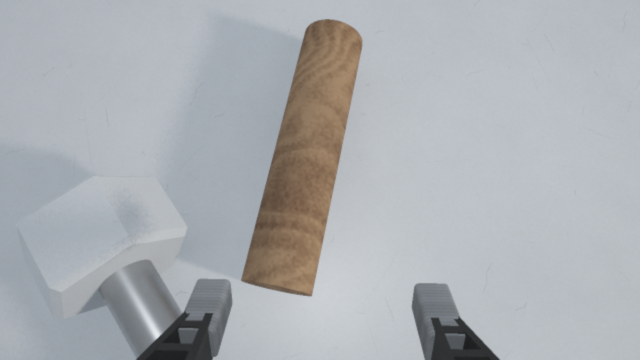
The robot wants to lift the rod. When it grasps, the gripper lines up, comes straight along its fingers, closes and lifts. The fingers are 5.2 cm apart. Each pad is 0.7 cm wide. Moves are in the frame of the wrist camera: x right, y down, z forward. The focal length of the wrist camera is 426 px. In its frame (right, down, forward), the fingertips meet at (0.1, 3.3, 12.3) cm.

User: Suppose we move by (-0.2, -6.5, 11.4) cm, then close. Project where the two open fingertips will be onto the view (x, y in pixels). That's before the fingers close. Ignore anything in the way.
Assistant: (271, 121) and (364, 123)

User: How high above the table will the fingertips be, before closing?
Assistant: 1.0 cm

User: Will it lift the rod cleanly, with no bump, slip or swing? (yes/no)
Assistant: yes

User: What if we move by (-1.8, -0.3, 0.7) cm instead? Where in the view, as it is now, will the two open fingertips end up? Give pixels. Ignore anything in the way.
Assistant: (176, 274) and (347, 278)

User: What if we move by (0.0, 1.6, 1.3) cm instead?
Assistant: (240, 332) and (403, 335)

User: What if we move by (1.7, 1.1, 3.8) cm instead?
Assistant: (297, 294) and (435, 296)
